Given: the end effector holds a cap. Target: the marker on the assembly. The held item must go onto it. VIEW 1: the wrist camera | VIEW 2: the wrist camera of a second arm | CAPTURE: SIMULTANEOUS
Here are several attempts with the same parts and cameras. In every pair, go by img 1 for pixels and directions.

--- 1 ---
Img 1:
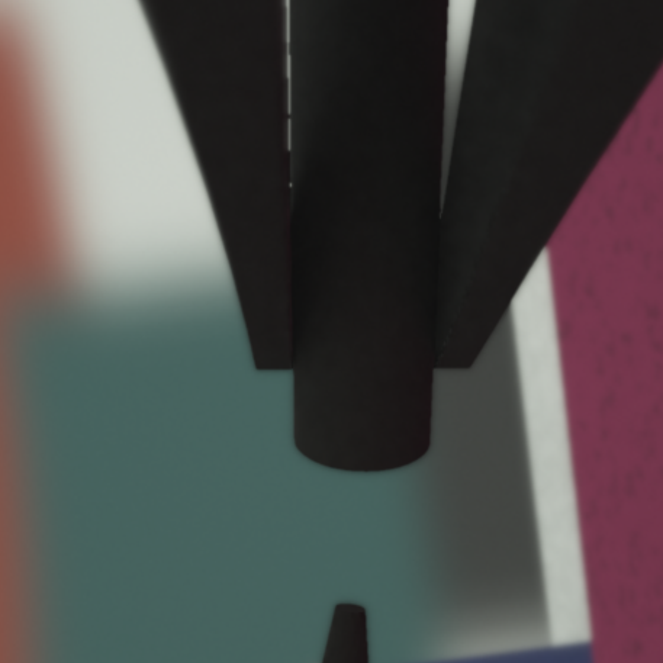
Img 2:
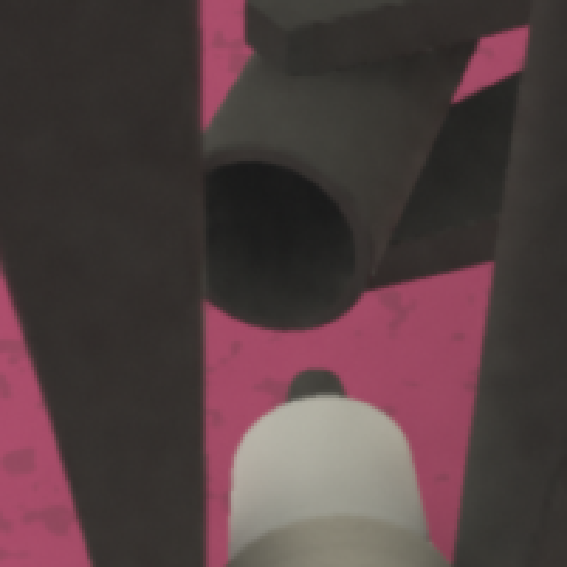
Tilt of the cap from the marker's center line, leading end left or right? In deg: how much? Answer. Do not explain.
3.6 degrees right

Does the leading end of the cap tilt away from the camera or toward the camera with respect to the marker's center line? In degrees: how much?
19.6 degrees away

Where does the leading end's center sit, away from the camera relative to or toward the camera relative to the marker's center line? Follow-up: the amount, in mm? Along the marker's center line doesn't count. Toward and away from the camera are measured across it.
2.7 mm away
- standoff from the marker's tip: 18.8 mm

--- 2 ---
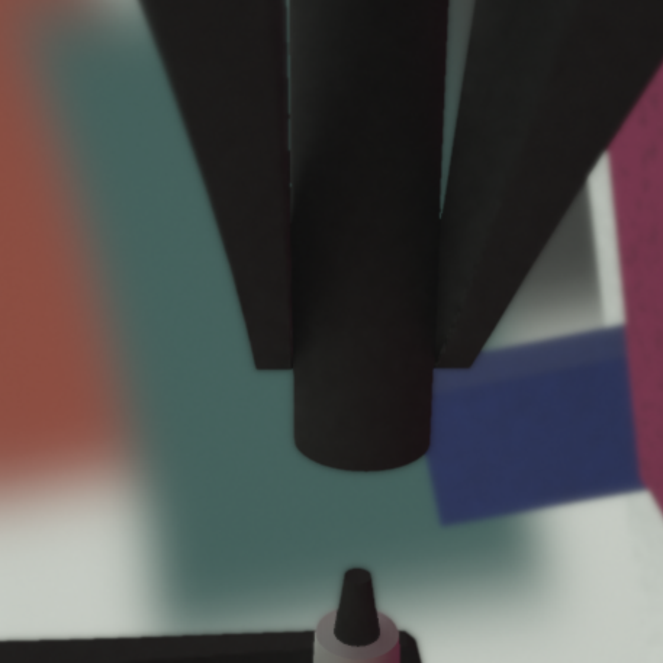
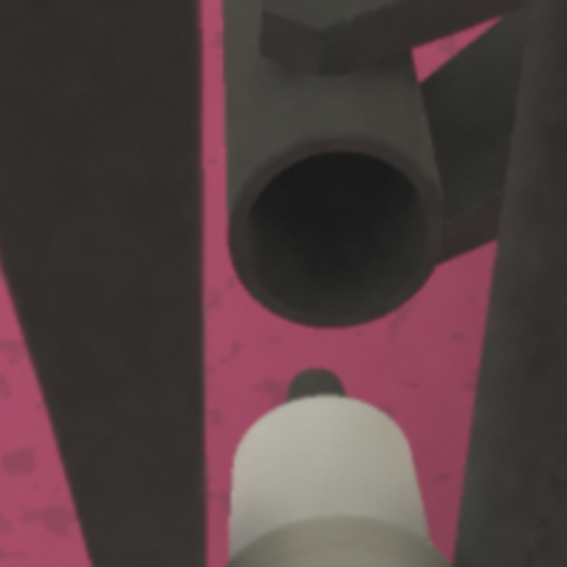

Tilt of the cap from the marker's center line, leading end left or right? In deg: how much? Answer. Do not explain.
0.0 degrees

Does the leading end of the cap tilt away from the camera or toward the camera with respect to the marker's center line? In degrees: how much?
0.0 degrees

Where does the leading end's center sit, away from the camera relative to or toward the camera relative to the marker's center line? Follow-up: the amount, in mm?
2.5 mm toward
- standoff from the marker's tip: 20.1 mm
